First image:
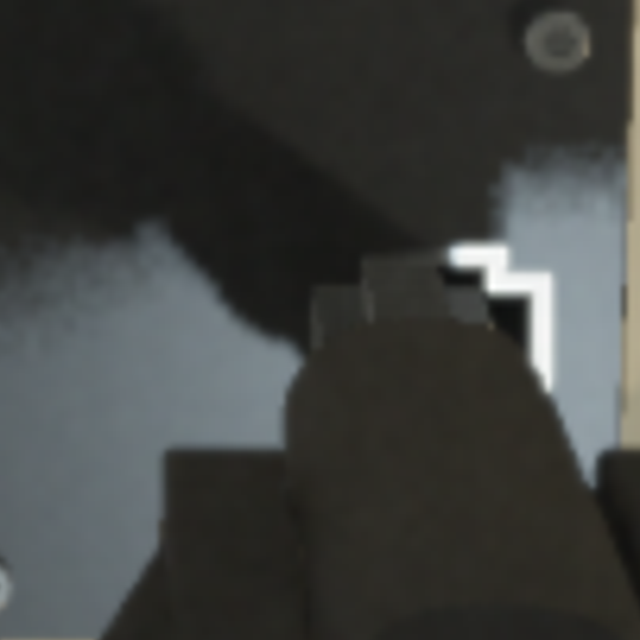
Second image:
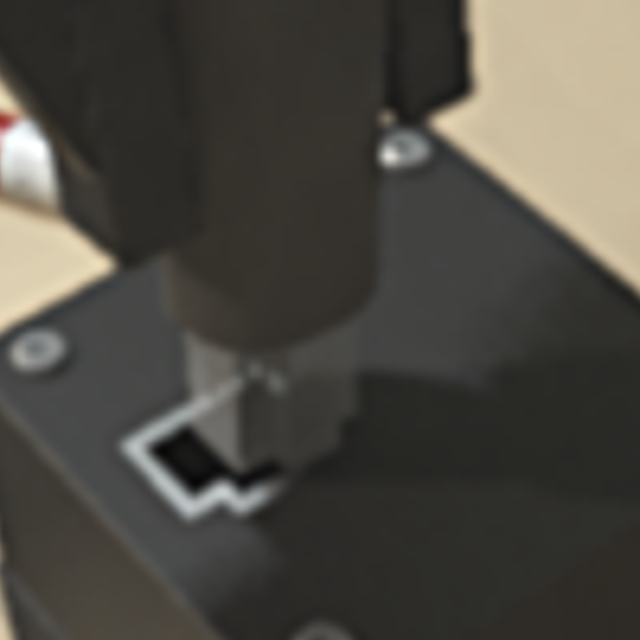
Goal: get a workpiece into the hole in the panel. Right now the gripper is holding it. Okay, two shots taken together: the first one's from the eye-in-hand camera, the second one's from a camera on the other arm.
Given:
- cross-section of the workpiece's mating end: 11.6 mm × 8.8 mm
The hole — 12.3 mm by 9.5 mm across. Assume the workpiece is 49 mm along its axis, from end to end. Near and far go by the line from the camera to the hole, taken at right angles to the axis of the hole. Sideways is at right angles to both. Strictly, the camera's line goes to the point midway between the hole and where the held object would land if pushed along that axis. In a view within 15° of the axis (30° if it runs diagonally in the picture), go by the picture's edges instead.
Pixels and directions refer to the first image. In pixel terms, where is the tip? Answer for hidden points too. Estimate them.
(393, 328)
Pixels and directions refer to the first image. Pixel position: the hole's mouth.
(446, 343)
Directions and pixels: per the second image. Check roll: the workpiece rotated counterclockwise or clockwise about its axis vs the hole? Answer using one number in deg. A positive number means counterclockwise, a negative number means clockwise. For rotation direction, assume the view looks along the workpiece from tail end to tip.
-2
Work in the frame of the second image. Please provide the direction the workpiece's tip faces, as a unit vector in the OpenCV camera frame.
[0.02, 0.66, 0.75]
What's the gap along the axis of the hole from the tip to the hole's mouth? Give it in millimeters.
0.5 mm
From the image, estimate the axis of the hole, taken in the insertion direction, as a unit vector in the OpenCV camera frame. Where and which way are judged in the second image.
[0.03, 0.62, 0.79]
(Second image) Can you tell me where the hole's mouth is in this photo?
(227, 438)
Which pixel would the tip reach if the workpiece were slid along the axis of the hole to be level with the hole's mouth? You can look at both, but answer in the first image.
(392, 326)
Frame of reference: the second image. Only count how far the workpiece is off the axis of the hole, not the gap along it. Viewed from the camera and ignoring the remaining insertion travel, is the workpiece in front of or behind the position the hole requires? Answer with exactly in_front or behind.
behind
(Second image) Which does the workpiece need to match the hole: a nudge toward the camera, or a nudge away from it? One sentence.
It needs a nudge toward the camera.
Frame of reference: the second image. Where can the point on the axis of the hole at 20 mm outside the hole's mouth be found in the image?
(215, 264)
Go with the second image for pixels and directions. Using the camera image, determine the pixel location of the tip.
(274, 422)
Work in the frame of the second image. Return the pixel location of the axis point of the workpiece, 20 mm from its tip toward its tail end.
(269, 237)
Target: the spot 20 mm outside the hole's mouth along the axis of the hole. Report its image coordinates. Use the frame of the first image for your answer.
(499, 459)
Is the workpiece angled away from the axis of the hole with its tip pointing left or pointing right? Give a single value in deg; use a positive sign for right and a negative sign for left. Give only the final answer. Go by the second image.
-1
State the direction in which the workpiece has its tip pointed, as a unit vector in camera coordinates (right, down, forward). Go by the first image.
[0.04, -0.28, 0.96]
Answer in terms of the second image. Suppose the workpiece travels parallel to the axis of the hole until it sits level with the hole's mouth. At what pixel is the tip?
(274, 425)
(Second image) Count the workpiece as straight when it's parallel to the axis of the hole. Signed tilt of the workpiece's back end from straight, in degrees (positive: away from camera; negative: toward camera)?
+3°
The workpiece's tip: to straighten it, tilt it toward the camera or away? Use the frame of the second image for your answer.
Away, by 3°.
